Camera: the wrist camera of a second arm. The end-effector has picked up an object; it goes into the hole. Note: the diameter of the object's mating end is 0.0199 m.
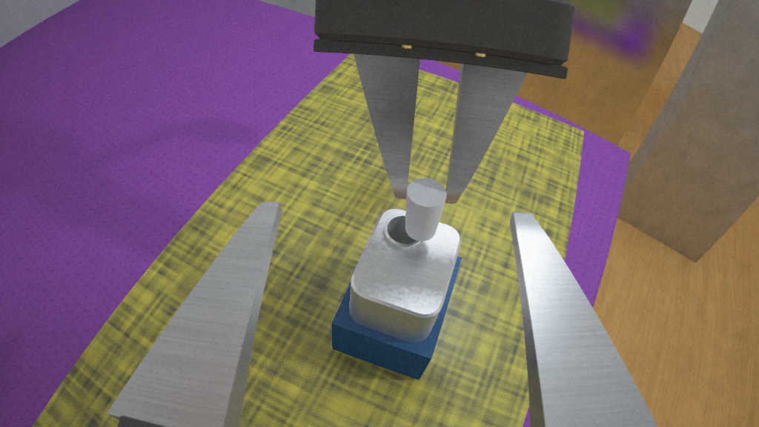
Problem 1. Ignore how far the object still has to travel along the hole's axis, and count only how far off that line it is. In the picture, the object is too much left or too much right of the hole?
Too much right
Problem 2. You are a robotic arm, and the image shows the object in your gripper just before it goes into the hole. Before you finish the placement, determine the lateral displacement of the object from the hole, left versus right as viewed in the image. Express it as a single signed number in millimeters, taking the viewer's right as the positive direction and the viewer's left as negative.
+9.2 mm
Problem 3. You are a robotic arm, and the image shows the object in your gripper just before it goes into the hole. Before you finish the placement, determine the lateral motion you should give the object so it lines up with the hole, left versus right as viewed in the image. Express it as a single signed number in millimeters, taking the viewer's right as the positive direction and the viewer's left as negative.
-9.2 mm
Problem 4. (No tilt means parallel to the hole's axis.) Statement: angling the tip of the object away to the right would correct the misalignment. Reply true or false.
false
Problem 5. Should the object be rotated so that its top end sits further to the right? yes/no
yes
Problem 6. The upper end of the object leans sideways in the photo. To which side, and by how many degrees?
Left, 3°
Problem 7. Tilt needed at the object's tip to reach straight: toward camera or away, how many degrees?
Away, 2°
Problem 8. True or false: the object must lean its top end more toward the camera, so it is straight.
True
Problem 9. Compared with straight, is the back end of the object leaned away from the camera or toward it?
Away from the camera
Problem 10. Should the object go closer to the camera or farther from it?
Farther
